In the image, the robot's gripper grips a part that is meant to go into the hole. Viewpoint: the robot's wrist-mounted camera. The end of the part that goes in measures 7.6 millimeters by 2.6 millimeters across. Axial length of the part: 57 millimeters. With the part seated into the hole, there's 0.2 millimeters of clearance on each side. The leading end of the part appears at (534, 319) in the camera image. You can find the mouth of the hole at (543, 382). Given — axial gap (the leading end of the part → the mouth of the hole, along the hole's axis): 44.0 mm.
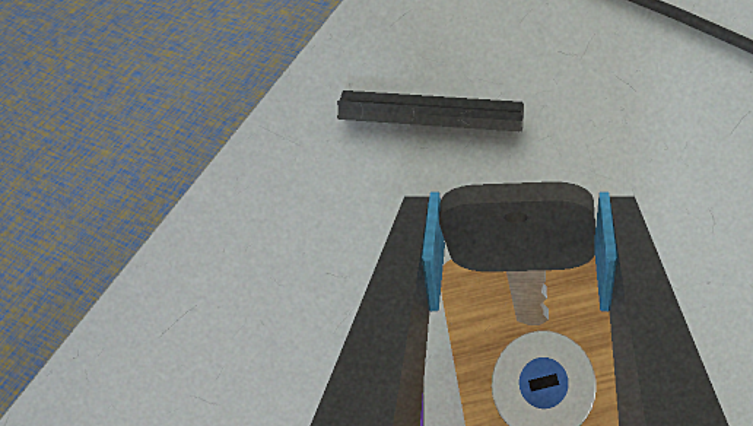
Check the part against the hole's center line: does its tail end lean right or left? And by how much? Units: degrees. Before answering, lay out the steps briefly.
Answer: Leading end at (534, 319)
50 mm back along its center line: (516, 213)
If it were straight, that would be at (536, 231)
The difference has a component of 19.7 px left
At about 5.74 px/mm, that's 19.7 / 5.74 = 3.4 mm
Its tail end leans asin(3.4 / 50) = 4° that way, so its leading end points right
So: 4 degrees left

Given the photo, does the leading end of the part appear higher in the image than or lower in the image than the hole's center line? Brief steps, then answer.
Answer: Leading end at (534, 319), hole at (543, 382)
Gap along the axis ≈ 44.0 mm
Pushed straight in, it lands at (533, 368)
Its miss has a component of 13.9 px up in the image
Scale that way ≈ 3.78 px/mm
Offset = 13.9 / 3.78 = 3.7 mm
So: Higher

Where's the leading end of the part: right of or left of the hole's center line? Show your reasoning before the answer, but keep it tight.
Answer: Leading end at (534, 319), hole at (543, 382)
Gap along the axis ≈ 44.0 mm
Pushed straight in, it lands at (533, 368)
Its miss has a component of 10.4 px left
Scale that way ≈ 3.64 px/mm
Offset = 10.4 / 3.64 = 2.9 mm
So: Left

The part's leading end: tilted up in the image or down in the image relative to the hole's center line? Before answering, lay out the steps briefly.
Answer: Leading end at (534, 319)
50 mm back along its center line: (516, 213)
If it were straight, that would be at (536, 231)
The difference has a component of 17.9 px up in the image
At about 5.31 px/mm, that's 17.9 / 5.31 = 3.4 mm
Its tail end leans asin(3.4 / 50) = 4° that way, so its leading end points down in the image
So: Down

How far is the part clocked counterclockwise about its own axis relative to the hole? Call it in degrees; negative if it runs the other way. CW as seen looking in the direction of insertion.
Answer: -13
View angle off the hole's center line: 13 degrees
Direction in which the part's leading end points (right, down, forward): [0.08, 0.61, 0.79]
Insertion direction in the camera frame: [0.01, 0.56, 0.83]
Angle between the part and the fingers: 78 degrees
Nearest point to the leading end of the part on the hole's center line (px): (547, 336)
